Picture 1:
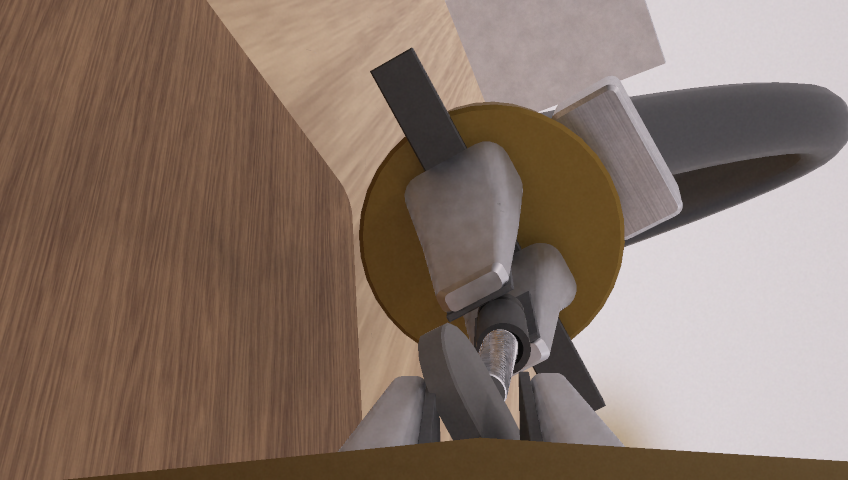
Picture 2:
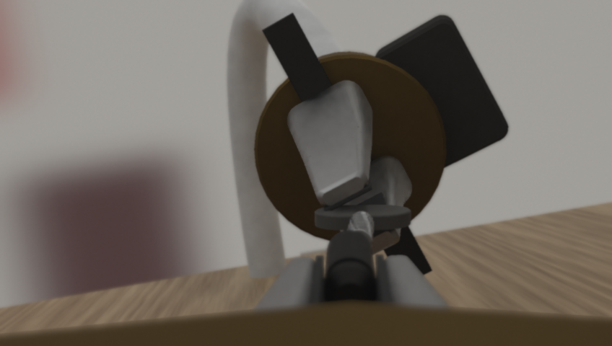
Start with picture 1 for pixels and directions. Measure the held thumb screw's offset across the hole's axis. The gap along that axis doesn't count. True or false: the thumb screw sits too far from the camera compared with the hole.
False
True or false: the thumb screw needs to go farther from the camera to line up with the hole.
True
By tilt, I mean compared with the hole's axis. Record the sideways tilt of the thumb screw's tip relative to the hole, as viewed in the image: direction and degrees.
Right, 6°
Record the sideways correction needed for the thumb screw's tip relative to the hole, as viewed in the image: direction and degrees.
Left, 6°
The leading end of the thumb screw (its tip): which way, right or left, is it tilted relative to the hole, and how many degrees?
Right, 6°
